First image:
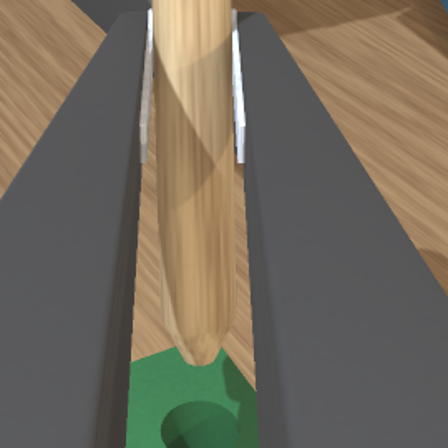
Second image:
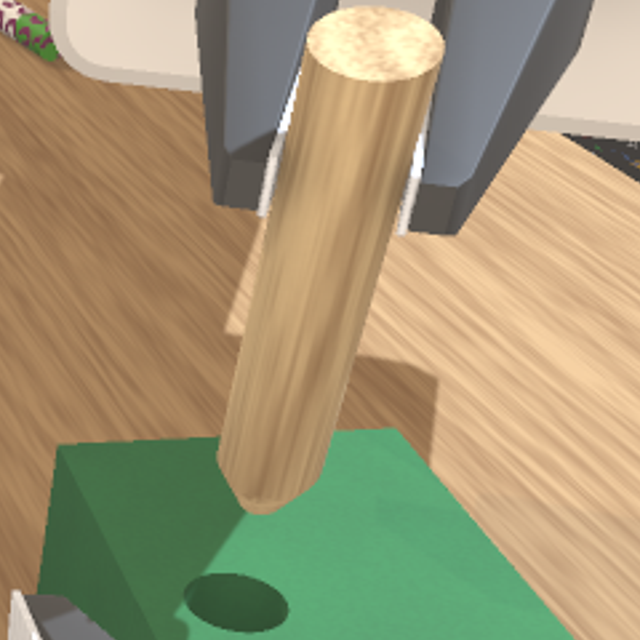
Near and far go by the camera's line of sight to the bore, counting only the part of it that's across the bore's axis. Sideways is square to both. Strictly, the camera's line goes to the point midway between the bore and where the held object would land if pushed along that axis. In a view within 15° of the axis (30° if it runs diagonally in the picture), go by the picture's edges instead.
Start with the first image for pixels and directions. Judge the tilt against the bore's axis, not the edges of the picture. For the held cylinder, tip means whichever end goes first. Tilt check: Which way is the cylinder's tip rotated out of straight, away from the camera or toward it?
The tip is rotated 16° toward the camera.

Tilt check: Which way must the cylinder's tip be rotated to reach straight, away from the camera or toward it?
The tip must be rotated 16° away from the camera.
